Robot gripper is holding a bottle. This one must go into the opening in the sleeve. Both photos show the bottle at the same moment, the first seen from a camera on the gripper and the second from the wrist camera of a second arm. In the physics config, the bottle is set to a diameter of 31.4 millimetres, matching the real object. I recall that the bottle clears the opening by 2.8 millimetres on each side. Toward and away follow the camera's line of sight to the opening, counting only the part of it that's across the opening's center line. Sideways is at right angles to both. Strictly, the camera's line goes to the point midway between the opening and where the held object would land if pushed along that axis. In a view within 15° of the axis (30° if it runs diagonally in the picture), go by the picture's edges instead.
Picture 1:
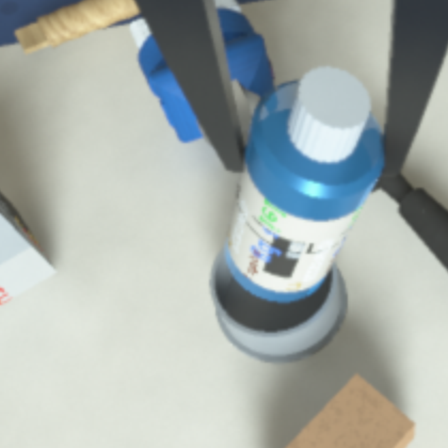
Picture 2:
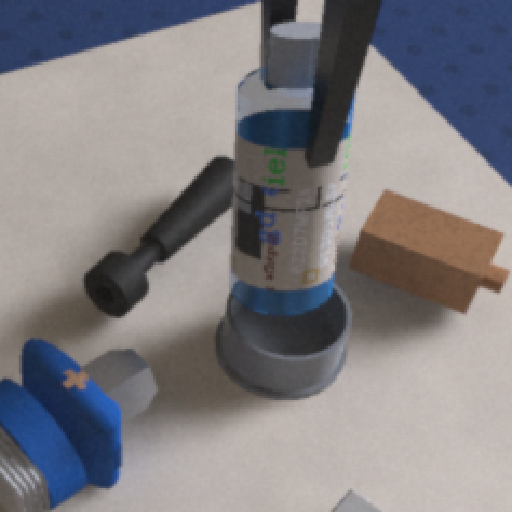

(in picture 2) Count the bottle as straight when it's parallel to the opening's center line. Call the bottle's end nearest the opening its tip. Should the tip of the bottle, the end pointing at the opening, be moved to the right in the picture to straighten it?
No

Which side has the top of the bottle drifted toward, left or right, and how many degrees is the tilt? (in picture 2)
Left, 8°

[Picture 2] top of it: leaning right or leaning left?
left

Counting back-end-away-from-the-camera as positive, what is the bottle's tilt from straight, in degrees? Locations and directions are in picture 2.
17 degrees

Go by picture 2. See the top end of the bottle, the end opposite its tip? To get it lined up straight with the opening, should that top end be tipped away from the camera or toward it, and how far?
Toward the camera, 17 degrees.

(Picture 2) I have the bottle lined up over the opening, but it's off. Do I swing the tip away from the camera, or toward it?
Away from the camera.

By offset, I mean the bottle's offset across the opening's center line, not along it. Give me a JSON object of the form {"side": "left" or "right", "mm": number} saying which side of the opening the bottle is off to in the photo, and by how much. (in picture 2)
{"side": "left", "mm": 4}

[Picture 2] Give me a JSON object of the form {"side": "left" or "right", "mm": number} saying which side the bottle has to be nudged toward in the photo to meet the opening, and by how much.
{"side": "right", "mm": 4}
